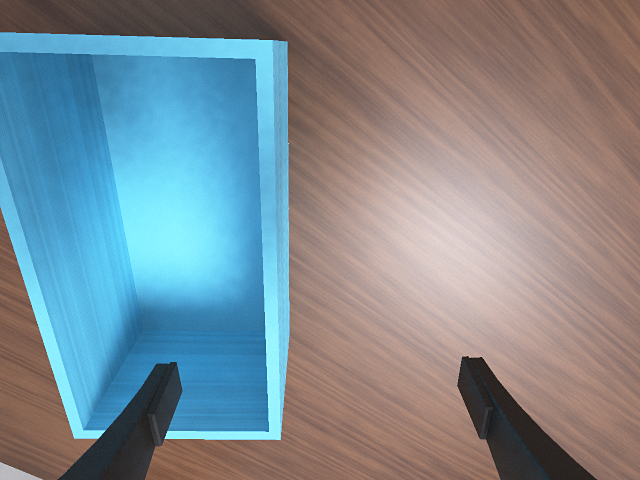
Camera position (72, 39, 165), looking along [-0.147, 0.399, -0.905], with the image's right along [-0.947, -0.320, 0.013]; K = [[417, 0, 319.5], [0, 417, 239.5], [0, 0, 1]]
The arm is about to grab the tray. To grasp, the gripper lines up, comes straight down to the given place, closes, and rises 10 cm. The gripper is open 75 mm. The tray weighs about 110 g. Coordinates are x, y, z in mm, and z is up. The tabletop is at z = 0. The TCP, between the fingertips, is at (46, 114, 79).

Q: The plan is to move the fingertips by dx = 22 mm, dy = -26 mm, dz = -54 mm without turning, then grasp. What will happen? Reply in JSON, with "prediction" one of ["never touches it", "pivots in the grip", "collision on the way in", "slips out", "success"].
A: {"prediction": "success"}

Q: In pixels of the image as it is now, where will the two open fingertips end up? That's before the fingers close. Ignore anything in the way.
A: (177, 197) and (389, 193)

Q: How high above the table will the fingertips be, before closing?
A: 25 mm
